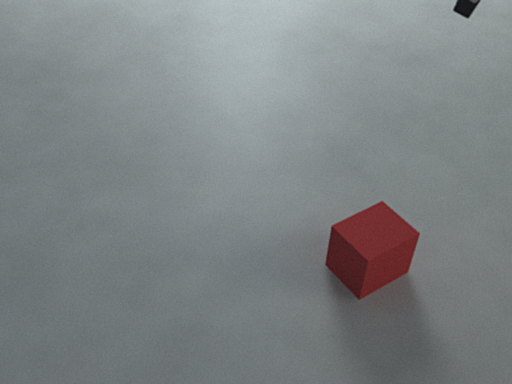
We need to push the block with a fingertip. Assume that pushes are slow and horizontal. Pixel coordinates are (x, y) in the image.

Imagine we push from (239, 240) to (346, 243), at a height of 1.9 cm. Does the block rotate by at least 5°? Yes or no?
No
